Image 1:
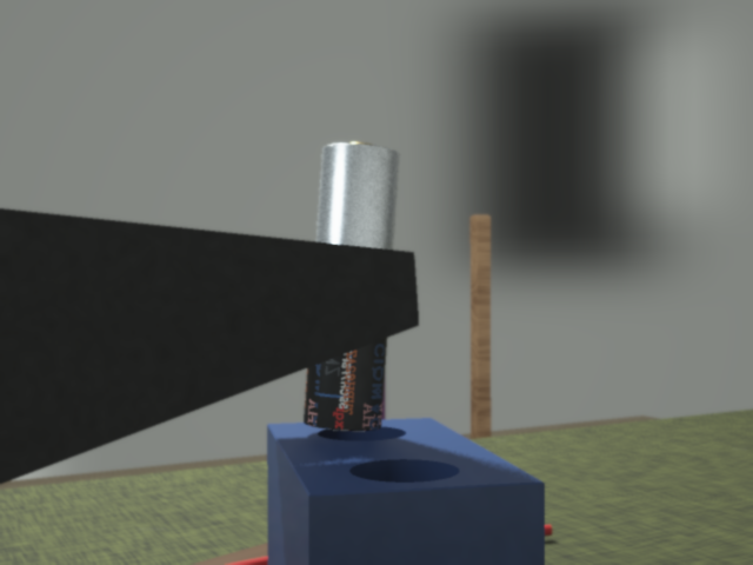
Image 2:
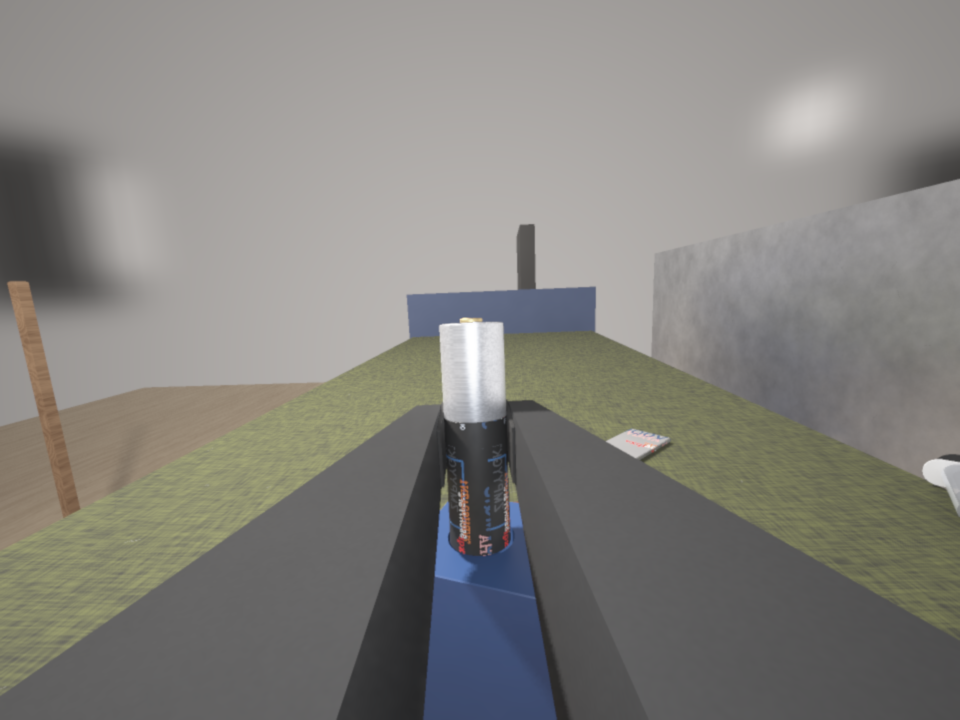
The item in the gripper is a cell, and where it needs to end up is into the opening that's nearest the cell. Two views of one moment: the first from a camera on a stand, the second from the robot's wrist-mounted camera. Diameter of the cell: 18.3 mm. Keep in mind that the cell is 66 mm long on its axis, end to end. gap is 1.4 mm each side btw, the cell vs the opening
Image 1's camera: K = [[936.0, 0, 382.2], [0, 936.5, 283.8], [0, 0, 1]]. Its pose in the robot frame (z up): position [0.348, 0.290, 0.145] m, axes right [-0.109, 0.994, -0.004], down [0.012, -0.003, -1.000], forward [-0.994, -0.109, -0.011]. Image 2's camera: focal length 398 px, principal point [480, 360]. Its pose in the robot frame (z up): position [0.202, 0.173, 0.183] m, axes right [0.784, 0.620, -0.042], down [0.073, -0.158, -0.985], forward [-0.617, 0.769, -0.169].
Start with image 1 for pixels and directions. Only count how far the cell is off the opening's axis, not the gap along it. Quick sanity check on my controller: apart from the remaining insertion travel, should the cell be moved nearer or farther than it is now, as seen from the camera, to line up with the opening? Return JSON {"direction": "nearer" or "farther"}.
{"direction": "farther"}

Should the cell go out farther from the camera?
Yes

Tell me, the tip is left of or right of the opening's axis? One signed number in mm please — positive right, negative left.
-4.6

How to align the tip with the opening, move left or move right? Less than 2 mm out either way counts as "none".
right

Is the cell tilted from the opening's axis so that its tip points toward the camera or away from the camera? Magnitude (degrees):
2.4° toward
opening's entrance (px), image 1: [361, 433]
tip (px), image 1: [342, 426]
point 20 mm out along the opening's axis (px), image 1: [361, 348]
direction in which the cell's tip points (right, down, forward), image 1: [-0.07, 1.00, -0.03]
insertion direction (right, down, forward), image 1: [0.00, 1.00, 0.01]
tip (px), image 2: [480, 539]
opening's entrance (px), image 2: [481, 535]
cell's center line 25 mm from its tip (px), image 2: [477, 458]
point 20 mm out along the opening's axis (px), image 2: [478, 475]
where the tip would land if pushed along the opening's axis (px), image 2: [480, 545]
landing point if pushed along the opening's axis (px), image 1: [342, 435]
